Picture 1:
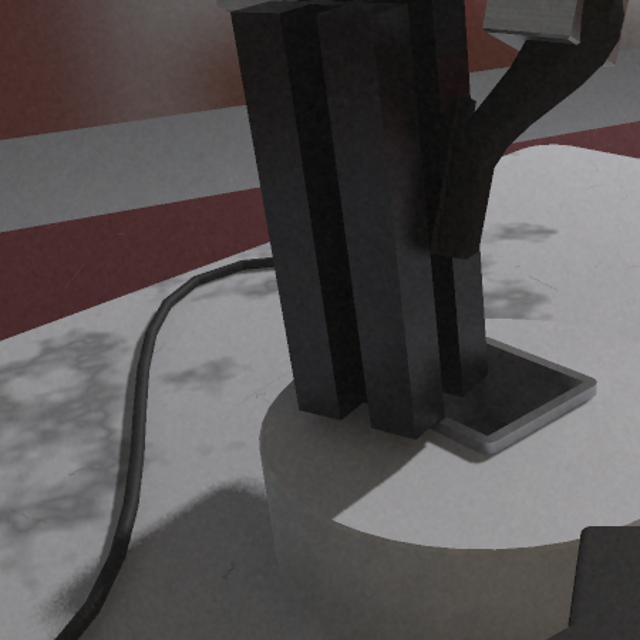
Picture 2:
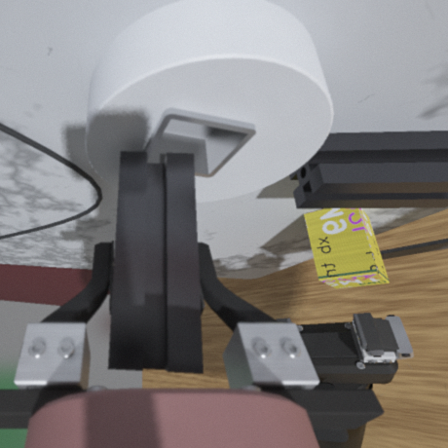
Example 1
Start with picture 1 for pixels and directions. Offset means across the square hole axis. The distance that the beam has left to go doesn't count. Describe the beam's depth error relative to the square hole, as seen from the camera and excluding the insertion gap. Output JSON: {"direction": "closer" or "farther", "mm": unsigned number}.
{"direction": "closer", "mm": 4}

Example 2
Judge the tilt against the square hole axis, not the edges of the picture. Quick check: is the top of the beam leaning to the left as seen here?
Yes.

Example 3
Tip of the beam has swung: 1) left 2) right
2

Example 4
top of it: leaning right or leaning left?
left

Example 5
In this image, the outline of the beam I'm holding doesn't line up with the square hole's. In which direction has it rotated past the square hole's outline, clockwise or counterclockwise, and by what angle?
Counterclockwise, 15°.

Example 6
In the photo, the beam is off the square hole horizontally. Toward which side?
The left side

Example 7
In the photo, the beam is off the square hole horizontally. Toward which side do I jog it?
The right side
